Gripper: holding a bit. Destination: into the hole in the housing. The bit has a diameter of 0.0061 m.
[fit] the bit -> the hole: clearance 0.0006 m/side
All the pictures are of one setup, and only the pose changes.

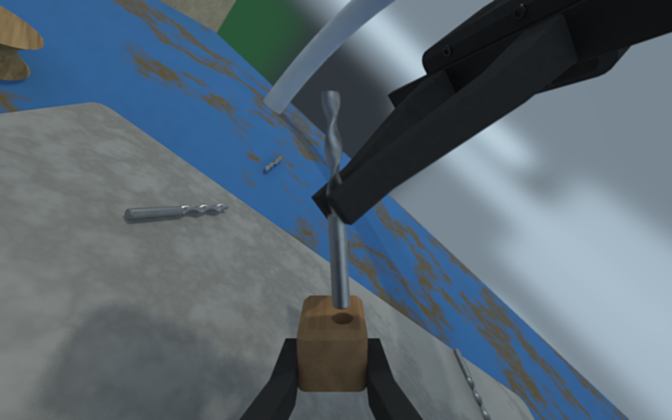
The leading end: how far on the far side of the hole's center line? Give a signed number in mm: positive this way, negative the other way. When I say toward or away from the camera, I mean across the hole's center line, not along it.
0.0
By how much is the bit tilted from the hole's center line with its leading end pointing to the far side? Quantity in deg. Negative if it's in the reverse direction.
-7
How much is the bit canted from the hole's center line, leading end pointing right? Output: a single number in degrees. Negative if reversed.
3
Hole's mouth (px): [342, 317]
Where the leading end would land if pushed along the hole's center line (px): [341, 317]

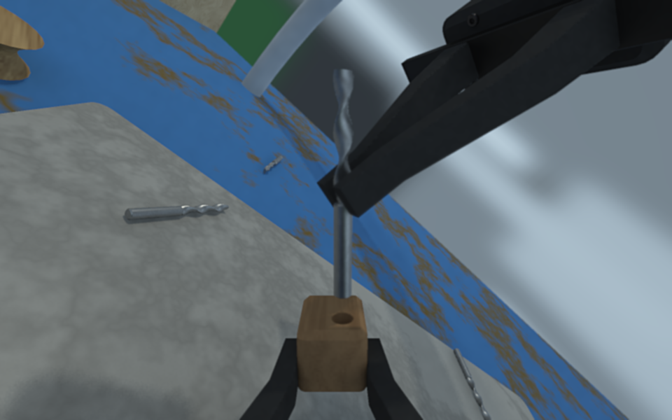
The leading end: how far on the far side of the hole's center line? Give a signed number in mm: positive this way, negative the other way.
0.0
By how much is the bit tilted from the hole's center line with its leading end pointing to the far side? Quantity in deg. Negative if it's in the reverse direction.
0
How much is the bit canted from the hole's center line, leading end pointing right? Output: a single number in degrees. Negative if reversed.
0
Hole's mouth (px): [342, 317]
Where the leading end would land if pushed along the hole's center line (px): [342, 317]

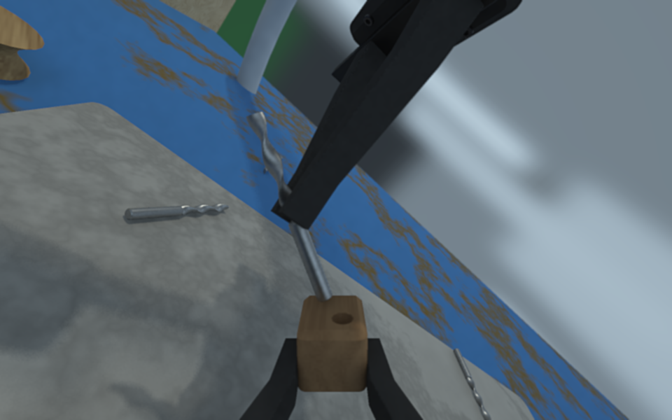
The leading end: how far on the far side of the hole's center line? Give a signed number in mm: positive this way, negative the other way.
11.2
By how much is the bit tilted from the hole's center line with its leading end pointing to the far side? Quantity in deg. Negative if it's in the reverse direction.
-1
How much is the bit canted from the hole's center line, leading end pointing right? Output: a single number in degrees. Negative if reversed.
19
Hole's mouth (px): [342, 317]
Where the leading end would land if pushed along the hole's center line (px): [325, 301]

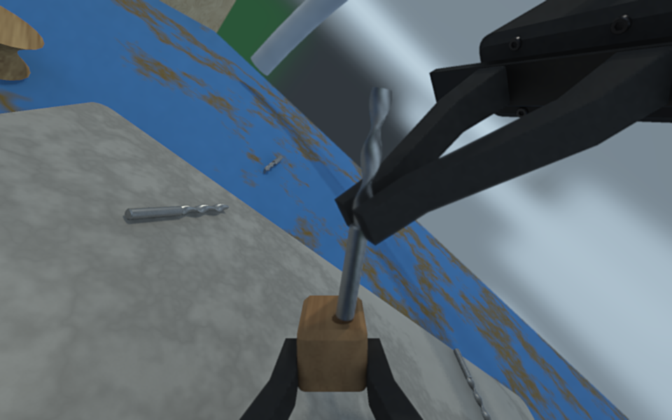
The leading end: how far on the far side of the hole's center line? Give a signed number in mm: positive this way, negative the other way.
-3.9
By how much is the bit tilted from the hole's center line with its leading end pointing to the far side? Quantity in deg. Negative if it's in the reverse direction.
3
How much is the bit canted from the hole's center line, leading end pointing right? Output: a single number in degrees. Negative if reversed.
-8
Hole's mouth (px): [342, 317]
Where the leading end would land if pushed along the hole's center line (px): [344, 324]
